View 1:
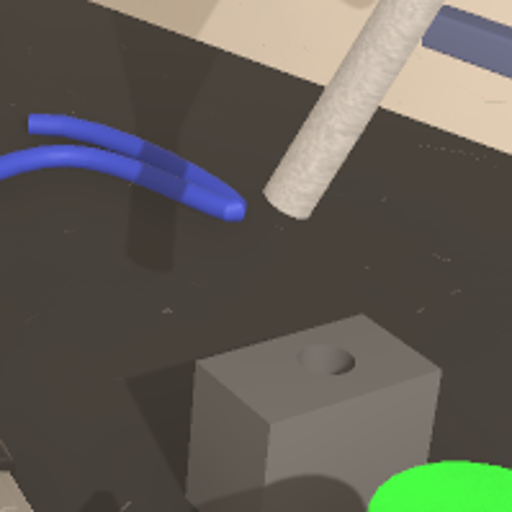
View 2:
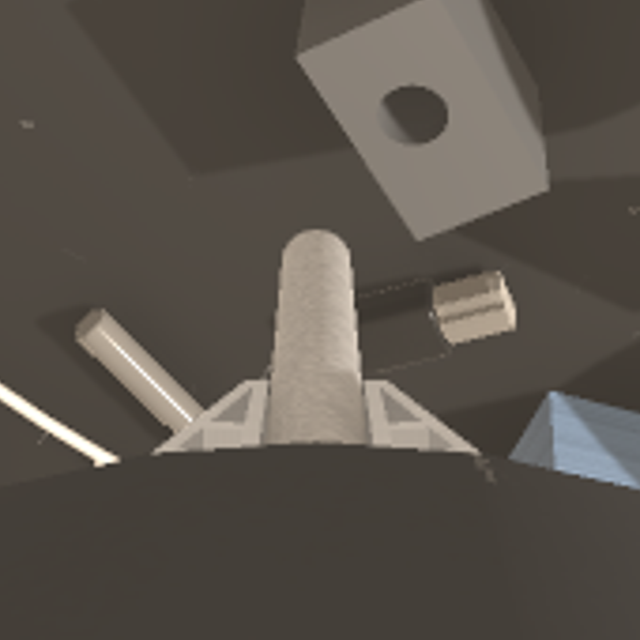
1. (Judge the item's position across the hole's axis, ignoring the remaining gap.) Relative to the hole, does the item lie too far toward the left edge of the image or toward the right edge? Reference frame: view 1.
It lies too far toward the left edge.
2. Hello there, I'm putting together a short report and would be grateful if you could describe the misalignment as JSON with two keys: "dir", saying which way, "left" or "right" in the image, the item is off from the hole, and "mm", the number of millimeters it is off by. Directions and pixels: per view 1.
{"dir": "left", "mm": 11.6}
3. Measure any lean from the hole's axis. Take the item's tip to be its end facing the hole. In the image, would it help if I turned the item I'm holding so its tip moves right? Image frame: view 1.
Yes
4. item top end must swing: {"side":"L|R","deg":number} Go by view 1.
{"side":"L","deg":24}
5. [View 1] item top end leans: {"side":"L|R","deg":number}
{"side":"R","deg":24}
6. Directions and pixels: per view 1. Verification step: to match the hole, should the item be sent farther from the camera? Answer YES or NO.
NO
